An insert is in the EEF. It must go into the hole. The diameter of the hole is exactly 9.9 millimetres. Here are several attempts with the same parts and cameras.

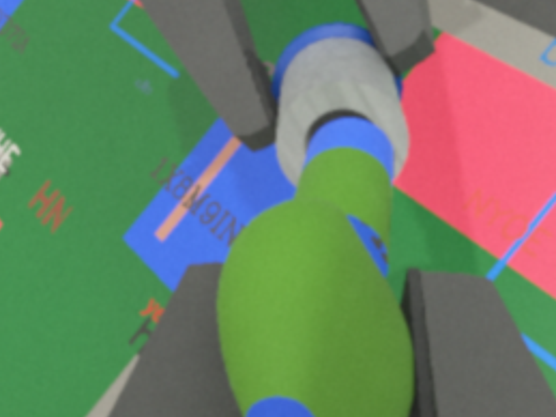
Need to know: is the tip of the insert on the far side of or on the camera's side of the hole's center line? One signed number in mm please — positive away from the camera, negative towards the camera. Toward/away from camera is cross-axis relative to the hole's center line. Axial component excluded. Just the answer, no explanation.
-4
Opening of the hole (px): [342, 145]

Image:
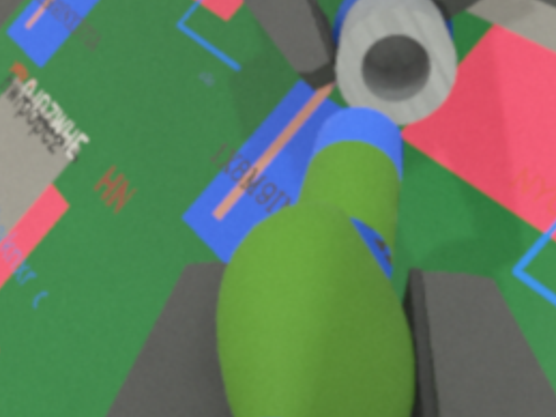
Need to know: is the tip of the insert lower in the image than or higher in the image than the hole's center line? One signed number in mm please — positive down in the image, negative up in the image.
1
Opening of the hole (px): [395, 68]

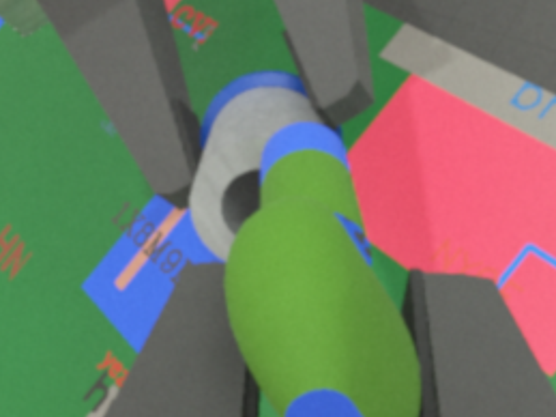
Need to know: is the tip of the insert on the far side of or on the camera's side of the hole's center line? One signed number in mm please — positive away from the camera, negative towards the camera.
-6
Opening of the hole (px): [263, 208]
